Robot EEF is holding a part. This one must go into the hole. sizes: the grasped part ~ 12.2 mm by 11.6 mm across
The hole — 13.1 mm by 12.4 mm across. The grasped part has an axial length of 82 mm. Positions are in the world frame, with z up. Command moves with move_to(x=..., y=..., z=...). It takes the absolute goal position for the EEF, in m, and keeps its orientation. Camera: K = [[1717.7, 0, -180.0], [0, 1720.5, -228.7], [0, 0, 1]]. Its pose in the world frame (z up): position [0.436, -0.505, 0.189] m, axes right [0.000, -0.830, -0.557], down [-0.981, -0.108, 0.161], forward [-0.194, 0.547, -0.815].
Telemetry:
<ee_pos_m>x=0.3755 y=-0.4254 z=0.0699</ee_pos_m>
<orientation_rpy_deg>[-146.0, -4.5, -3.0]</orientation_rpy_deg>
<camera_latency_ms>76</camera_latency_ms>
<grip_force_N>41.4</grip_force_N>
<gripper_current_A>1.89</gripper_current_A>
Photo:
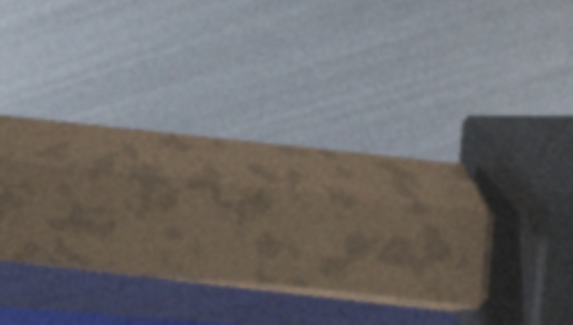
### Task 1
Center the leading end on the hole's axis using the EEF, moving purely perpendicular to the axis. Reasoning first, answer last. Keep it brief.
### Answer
Now at x=0.3755 y=-0.4254 z=0.0699
Move by x=-0.0001 y=-0.0011 z=0.0017
x: 0.3755 - 0.0001 = 0.3754
y: -0.4254 - 0.0011 = -0.4265
z: 0.0699 + 0.0017 = 0.0716
Answer: move_to(x=0.3754, y=-0.4265, z=0.0716)
